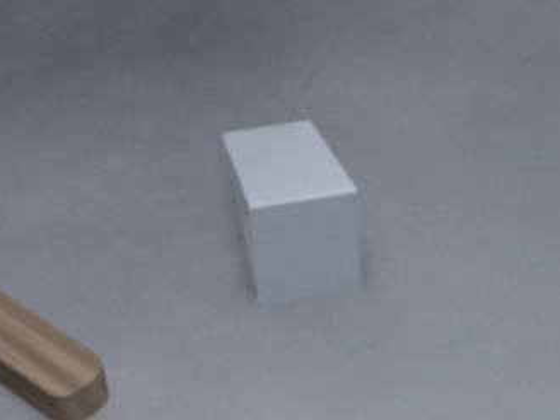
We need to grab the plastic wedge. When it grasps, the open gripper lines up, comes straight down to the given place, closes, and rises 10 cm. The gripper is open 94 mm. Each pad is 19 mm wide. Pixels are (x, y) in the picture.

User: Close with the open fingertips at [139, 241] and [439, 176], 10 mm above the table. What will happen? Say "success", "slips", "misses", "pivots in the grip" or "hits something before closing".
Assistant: success
